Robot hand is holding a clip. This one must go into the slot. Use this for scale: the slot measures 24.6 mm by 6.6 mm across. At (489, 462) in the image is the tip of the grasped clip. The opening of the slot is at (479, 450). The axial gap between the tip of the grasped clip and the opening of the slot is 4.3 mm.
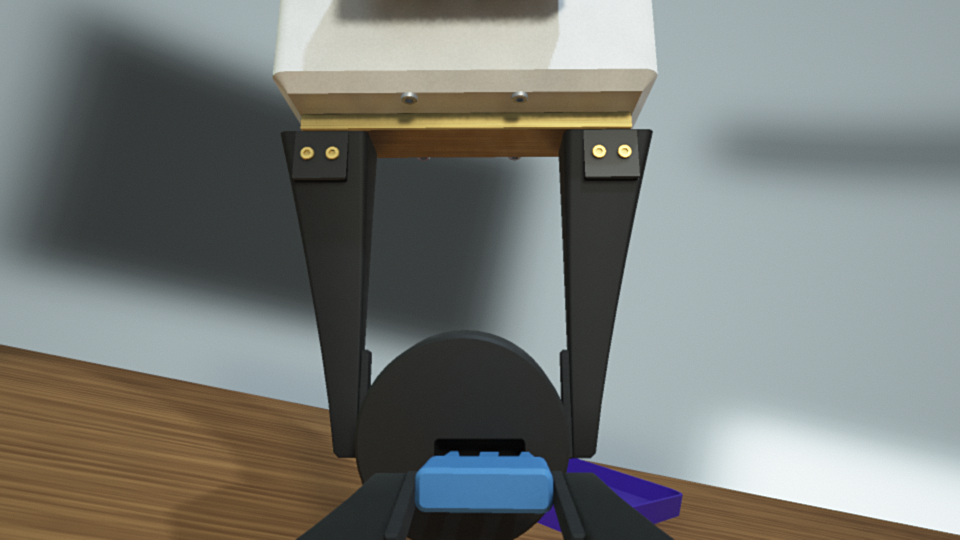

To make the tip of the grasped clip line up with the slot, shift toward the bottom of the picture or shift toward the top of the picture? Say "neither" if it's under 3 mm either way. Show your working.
Tip at (489, 462), slot at (479, 450)
Gap along the axis ≈ 4.3 mm
Pushed straight in, it lands at (489, 458)
Its miss has a component of 7.3 px toward the bottom of the picture
Scale that way ≈ 3.76 px/mm
Offset = 7.3 / 3.76 = 1.9 mm
Answer: neither
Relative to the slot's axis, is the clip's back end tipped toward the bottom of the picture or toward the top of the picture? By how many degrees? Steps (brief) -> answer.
Tip at (489, 462)
30 mm back along its center line: (485, 481)
If it were straight, that would be at (489, 500)
The difference has a component of 18.1 px toward the top of the picture
At about 4.74 px/mm, that's 18.1 / 4.74 = 3.8 mm
Its back end leans asin(3.8 / 30) = 7° that way, so its tip points toward the bottom of the picture
Answer: Up, 7°
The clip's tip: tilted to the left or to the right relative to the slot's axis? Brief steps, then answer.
Tip at (489, 462)
30 mm back along its center line: (485, 481)
If it were straight, that would be at (489, 500)
The difference has a component of 4.1 px to the left
At about 4.67 px/mm, that's 4.1 / 4.67 = 0.9 mm
Its back end leans asin(0.9 / 30) = 2° that way, so its tip points to the right
Answer: Right
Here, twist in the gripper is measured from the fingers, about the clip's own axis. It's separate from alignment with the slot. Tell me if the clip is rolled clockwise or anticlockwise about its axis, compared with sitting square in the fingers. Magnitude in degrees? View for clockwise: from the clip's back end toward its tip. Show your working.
Across its tip, its midline runs from (449, 462) to (530, 462)
Square in the fingers, that would run from (449, 462) to (530, 462)
So it's rolled about 0°
Answer: 0°
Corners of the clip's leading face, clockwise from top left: (449, 451), (529, 451), (530, 473), (449, 473)
